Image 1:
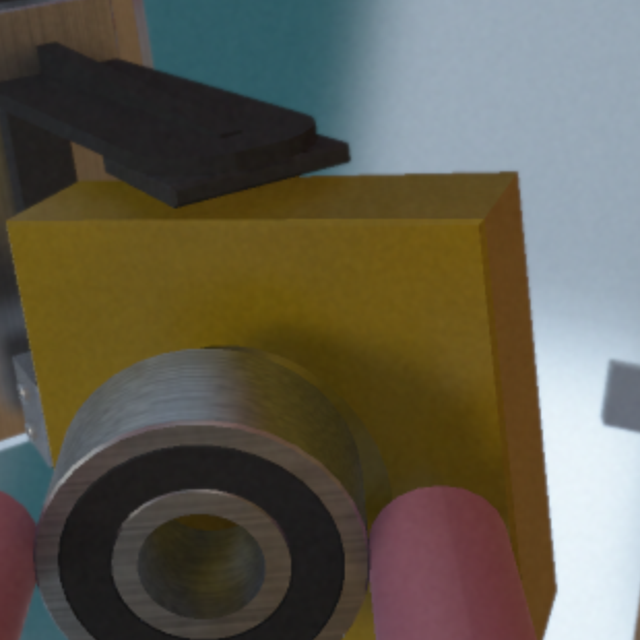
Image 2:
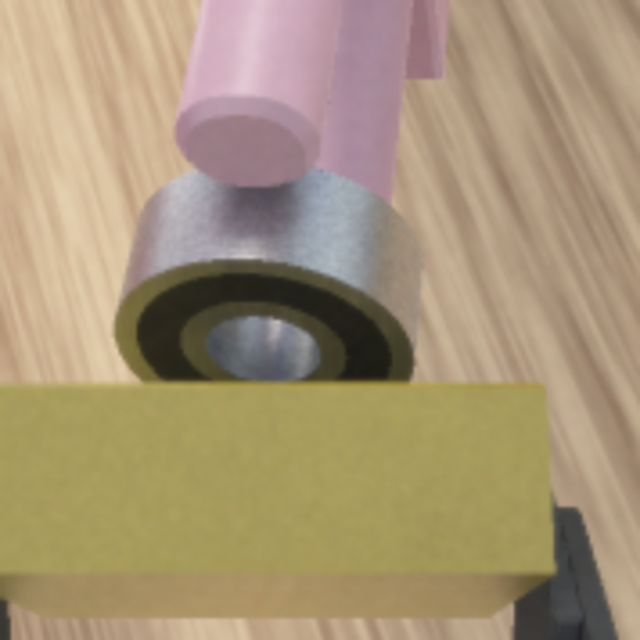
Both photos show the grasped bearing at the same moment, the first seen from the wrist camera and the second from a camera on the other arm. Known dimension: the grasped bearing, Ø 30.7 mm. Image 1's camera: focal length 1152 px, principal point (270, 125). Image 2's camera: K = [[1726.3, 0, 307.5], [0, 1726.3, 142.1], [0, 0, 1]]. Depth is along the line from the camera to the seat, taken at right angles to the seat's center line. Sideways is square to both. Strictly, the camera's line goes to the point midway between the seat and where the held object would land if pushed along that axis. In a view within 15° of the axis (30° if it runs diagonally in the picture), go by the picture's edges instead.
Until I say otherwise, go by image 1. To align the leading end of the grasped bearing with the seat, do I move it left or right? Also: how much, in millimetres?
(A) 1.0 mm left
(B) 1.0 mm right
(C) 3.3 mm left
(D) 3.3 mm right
D
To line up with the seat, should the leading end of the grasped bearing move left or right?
Right
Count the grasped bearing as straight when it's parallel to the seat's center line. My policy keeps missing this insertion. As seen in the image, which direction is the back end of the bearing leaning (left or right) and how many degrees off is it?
Right, 20 degrees
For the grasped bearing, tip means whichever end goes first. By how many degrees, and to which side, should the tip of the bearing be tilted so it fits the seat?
20° to the right
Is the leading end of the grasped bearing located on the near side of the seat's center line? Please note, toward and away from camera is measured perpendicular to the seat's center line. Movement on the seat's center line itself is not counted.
Yes
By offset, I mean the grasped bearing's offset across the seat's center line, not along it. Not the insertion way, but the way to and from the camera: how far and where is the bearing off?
3.2 mm too close to the camera
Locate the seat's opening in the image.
(252, 481)
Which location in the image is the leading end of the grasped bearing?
(209, 482)
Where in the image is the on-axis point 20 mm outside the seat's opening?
(165, 593)
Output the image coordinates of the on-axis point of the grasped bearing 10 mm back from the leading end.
(203, 549)
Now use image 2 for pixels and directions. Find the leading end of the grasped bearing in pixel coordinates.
(263, 350)
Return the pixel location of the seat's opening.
(309, 433)
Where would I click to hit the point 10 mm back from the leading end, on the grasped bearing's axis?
(275, 271)
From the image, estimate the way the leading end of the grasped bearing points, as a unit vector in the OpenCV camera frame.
[-0.11, 0.75, -0.65]
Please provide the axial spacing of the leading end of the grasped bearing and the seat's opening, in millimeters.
8.3
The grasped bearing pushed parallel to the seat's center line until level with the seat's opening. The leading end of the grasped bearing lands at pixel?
(262, 433)
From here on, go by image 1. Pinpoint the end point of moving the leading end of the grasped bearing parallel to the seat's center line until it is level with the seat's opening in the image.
(243, 442)
